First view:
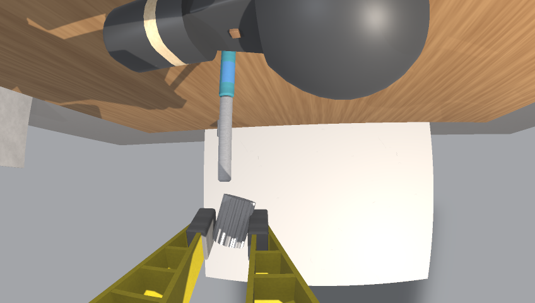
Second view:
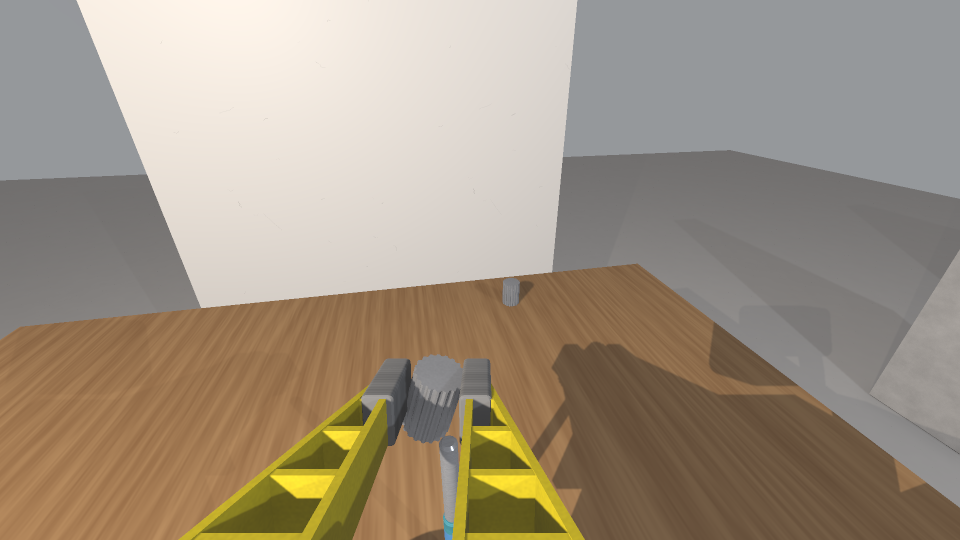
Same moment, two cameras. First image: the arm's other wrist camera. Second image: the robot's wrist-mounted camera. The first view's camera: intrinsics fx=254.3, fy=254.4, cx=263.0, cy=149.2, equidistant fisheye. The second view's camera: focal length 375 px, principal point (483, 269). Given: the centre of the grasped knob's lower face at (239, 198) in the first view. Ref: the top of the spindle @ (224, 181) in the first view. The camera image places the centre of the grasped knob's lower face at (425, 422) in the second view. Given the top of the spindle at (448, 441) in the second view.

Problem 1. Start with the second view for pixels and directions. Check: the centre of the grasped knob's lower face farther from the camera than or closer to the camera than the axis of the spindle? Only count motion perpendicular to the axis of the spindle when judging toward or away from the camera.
Farther

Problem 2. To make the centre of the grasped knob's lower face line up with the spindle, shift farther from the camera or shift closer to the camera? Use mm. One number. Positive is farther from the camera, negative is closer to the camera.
-2.3

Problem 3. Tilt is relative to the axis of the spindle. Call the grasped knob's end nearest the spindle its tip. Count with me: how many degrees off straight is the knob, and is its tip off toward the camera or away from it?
3 degrees, away from the camera.

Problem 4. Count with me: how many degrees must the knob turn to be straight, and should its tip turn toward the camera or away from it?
3 degrees, toward the camera.
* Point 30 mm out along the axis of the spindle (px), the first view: (225, 246)
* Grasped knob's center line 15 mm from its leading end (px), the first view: (231, 229)
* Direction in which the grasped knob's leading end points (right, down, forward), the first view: [0.27, -0.95, 0.13]
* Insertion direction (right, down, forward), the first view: [0.00, -0.99, 0.12]
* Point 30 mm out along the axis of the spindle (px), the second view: (443, 370)
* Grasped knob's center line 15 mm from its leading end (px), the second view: (435, 388)
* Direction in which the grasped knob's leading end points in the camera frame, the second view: [-0.27, 0.85, 0.45]
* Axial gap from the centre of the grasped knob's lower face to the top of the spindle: 7.5 mm
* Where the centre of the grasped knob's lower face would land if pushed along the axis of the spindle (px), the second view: (427, 438)
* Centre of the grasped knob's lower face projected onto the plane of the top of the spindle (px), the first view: (239, 181)
